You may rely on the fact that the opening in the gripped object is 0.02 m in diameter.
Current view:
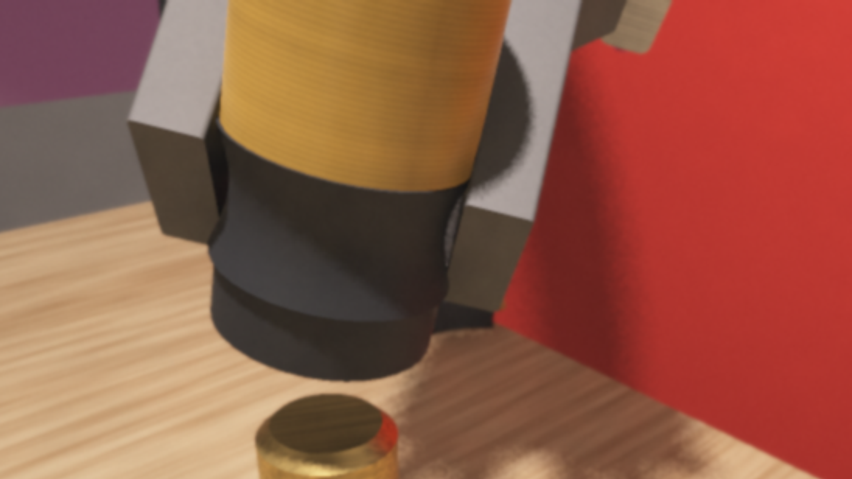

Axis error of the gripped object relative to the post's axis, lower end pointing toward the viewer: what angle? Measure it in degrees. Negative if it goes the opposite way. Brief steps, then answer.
If it were straight, the gripped object would be seen about 63° from end-on
It's seen about 61° from end-on
Its back end leans 63 - 61 = 2° toward the viewer, so its lower end points away from the viewer
Answer: -2
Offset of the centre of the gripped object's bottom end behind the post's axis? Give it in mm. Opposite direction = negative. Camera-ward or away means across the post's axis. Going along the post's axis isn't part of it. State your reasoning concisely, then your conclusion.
Lower end at (323, 323), post at (326, 421)
Gap along the axis ≈ 13.3 mm
Pushed straight on, it lands at (329, 413)
Its miss has a component of 8.0 px away from the viewer
Scale that way ≈ 4.06 px/mm
Offset = 8.0 / 4.06 = 2.0 mm
Answer: 2.0
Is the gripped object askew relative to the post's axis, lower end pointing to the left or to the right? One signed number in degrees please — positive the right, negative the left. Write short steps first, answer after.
Lower end at (323, 323)
30 mm back along its center line: (360, 81)
If it were straight, that would be at (306, 71)
The difference has a component of 52.6 px to the right
At about 9.55 px/mm, that's 52.6 / 9.55 = 5.5 mm
Its back end leans asin(5.5 / 30) = 11° that way, so its lower end points to the left
Answer: -11
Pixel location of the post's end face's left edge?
(269, 425)
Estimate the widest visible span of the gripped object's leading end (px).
221 px
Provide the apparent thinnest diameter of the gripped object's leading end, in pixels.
105 px
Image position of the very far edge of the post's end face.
(324, 393)
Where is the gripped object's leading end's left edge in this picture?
(210, 310)
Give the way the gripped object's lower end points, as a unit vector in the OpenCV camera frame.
[-0.26, 0.81, 0.53]
